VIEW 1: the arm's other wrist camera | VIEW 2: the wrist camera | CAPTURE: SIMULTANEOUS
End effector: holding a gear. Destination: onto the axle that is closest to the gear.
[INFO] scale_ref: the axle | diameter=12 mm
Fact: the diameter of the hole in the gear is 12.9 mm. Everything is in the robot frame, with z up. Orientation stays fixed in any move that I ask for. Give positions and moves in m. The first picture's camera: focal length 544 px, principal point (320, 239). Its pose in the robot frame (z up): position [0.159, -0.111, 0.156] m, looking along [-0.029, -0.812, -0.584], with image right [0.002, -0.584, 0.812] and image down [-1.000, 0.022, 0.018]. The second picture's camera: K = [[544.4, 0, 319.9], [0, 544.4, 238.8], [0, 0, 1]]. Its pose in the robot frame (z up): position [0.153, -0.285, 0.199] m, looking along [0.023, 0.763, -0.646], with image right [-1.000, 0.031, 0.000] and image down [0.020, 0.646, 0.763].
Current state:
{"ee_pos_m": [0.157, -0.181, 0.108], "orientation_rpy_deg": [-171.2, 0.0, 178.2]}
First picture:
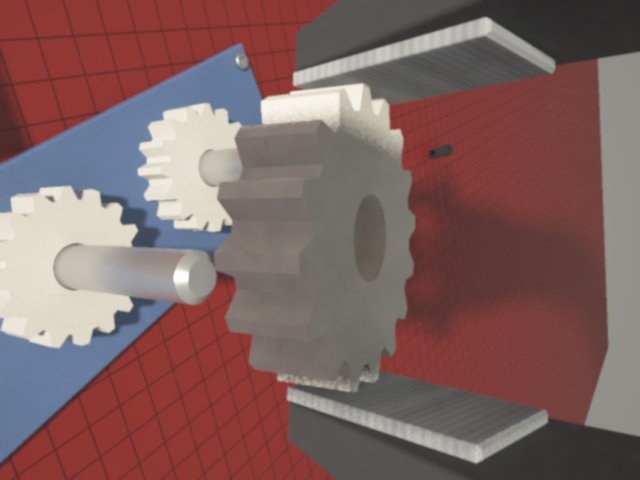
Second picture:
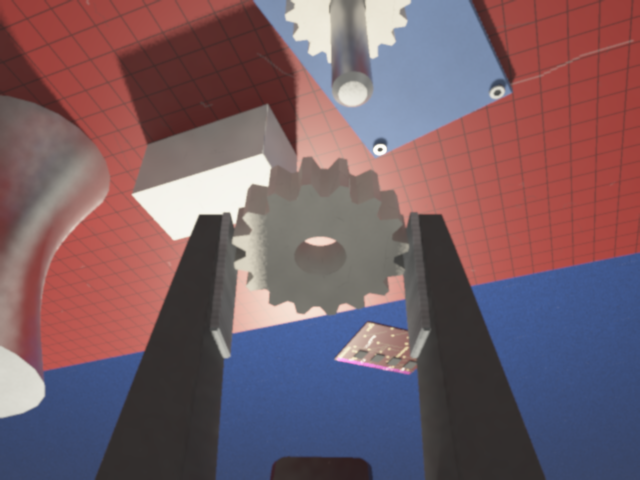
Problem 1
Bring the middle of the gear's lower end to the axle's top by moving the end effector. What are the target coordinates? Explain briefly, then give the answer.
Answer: Now at [0.157, -0.181, 0.108]
Move by [-0.010, -0.014, -0.038]
x: 0.157 - 0.010 = 0.147
y: -0.181 - 0.014 = -0.195
z: 0.108 - 0.038 = 0.070
Final answer: [0.147, -0.195, 0.070]
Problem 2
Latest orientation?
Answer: [-171.2, 0.0, 178.2]
